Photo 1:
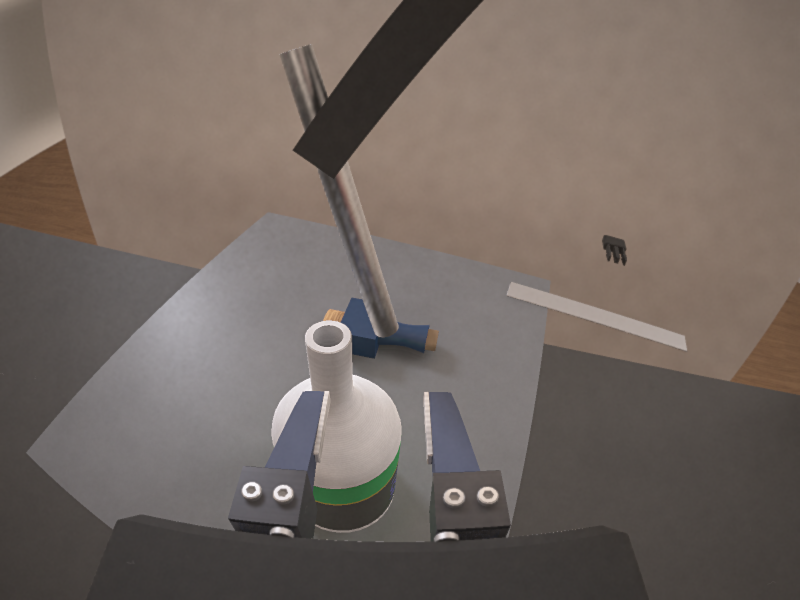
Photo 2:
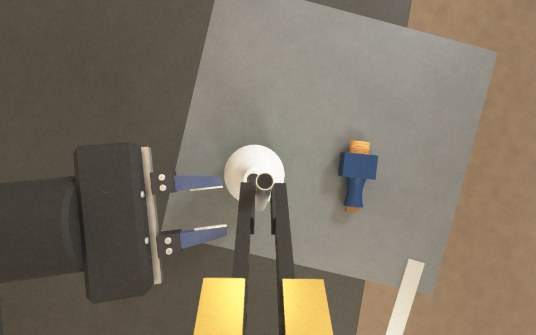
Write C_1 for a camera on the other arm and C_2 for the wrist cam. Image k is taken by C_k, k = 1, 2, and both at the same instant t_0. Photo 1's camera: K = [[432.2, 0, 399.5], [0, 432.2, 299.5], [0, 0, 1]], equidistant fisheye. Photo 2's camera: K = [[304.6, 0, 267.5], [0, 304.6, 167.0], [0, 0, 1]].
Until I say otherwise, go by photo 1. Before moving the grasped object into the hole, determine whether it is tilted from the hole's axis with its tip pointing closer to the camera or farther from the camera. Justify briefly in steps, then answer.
If it were straight, the grasped object would be seen about 46° from end-on
It's seen about 50° from end-on
Its back end leans 50 - 46 = 4° farther from the camera, so its tip points closer to the camera
Answer: Closer
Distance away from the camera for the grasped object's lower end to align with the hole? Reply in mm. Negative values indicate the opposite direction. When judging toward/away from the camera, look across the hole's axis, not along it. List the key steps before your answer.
Tip at [386, 328], hole at [328, 335]
Gap along the axis ≈ 1.9 mm
Pushed straight in, it lands at [386, 332]
Its miss has a component of 3.2 px farther from the camera
Scale that way ≈ 1.93 px/mm
Offset = 3.2 / 1.93 = 1.7 mm
Answer: -1.7
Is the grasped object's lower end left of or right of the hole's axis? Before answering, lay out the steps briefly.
Tip at [386, 328], hole at [328, 335]
Gap along the axis ≈ 1.9 mm
Pushed straight in, it lands at [386, 332]
Its miss has a component of 58.1 px right
Scale that way ≈ 2.74 px/mm
Offset = 58.1 / 2.74 = 21.2 mm
Answer: Right
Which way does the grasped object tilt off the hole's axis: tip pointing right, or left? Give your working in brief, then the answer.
Tip at [386, 328]
50 mm back along its center line: [345, 206]
If it were straight, that would be at [393, 206]
The difference has a component of 47.3 px left
At about 3.36 px/mm, that's 47.3 / 3.36 = 14.1 mm
Its back end leans asin(14.1 / 50) = 16° that way, so its tip points right
Answer: Right
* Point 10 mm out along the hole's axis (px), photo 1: [326, 315]
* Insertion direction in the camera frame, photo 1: [-0.06, 0.76, 0.65]
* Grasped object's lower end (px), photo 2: [260, 205]
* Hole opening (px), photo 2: [253, 180]
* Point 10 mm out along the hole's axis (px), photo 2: [253, 181]
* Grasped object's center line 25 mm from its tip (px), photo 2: [261, 201]
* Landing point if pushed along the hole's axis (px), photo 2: [260, 205]
